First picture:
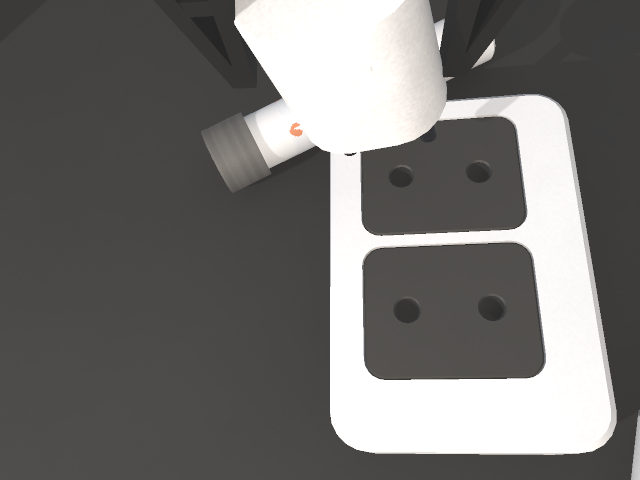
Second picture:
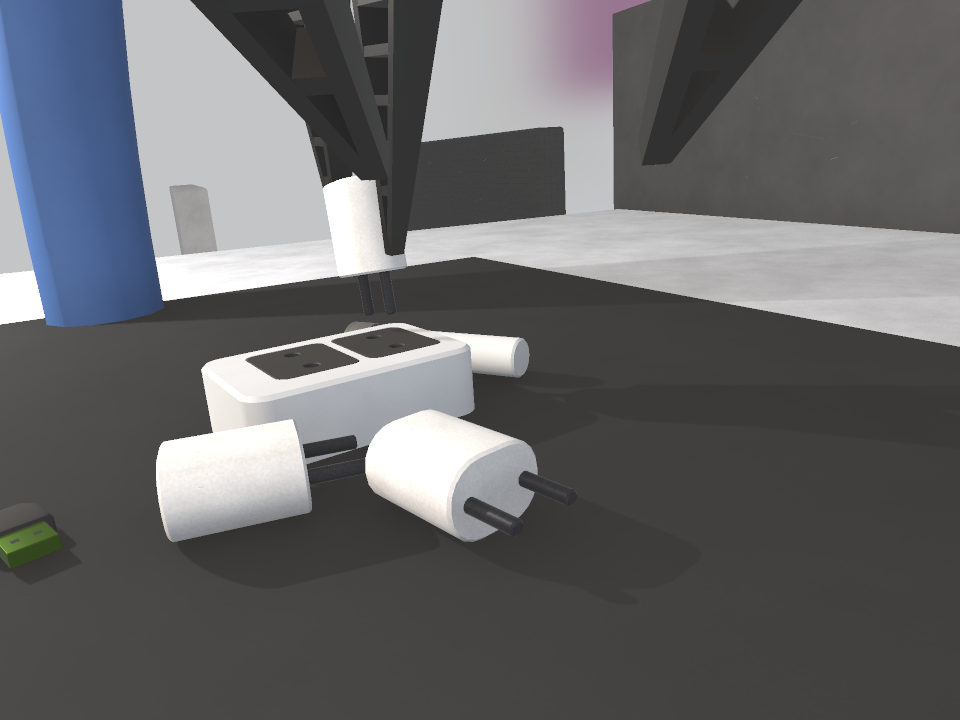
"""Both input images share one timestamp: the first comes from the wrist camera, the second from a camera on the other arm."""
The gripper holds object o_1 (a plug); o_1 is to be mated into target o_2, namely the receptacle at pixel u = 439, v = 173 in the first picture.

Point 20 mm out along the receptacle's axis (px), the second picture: (379, 291)
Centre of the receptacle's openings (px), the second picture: (384, 341)
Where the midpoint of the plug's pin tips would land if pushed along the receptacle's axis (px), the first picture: (390, 158)
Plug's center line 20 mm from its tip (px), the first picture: (369, 95)
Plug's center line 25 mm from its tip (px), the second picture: (369, 253)

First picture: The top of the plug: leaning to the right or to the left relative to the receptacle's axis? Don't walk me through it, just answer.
Left

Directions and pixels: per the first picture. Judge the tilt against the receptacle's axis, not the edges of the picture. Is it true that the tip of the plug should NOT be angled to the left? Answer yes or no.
no

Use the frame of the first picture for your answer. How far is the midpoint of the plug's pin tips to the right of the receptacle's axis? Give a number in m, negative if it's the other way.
-0.012

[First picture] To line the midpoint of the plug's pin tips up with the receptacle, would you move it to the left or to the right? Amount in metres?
0.012 m right
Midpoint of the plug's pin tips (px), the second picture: (380, 314)
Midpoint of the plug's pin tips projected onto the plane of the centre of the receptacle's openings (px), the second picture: (382, 333)

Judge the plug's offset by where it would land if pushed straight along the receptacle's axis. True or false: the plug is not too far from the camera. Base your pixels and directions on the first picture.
False

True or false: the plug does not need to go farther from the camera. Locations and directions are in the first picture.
True
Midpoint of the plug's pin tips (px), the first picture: (389, 142)

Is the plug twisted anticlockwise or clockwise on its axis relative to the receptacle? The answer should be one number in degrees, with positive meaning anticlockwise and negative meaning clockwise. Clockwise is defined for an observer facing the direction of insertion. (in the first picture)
1.4

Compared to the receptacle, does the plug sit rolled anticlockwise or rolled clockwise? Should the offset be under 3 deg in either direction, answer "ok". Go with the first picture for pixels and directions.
ok
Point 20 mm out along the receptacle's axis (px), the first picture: (443, 131)

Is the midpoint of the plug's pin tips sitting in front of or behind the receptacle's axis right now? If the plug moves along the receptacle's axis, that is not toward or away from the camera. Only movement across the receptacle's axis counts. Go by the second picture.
Behind

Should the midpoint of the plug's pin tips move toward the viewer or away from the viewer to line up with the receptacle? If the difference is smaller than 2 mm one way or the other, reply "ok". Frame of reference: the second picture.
Toward
